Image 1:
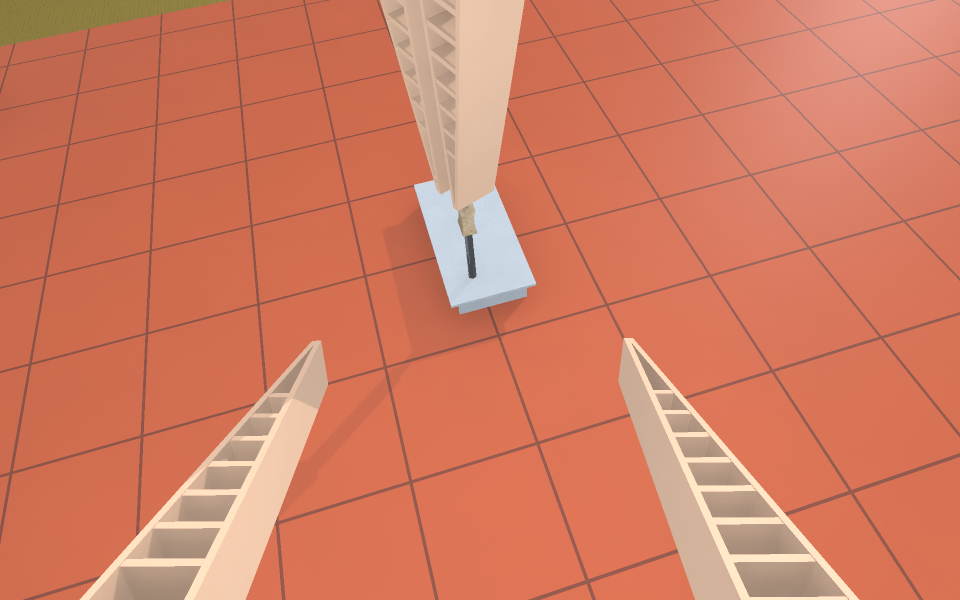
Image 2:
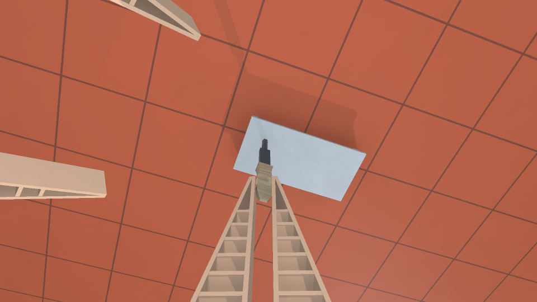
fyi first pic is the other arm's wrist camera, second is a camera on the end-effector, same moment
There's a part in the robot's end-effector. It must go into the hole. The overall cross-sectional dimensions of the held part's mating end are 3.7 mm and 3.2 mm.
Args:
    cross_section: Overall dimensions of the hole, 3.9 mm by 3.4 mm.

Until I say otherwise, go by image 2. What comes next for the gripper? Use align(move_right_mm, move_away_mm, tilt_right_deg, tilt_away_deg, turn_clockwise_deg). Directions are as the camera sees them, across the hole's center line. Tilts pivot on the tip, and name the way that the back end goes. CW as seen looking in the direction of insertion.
align(0.0, -0.1, 0, 0, 0)
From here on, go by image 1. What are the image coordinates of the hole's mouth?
(472, 275)
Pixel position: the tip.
(472, 275)
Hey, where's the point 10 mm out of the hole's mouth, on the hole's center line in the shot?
(470, 261)
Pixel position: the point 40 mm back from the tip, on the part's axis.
(466, 214)
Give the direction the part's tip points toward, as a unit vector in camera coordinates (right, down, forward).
[0.05, 0.55, 0.83]
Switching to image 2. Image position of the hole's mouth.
(264, 141)
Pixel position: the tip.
(264, 141)
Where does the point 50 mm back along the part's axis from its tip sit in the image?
(263, 186)
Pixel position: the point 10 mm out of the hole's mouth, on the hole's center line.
(264, 148)
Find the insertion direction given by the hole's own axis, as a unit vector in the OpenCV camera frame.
[0.00, -0.47, 0.89]
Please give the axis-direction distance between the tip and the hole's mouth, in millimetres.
0.2 mm
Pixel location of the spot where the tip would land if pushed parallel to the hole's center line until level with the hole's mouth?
(264, 141)
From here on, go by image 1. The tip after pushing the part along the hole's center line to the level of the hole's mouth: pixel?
(472, 275)
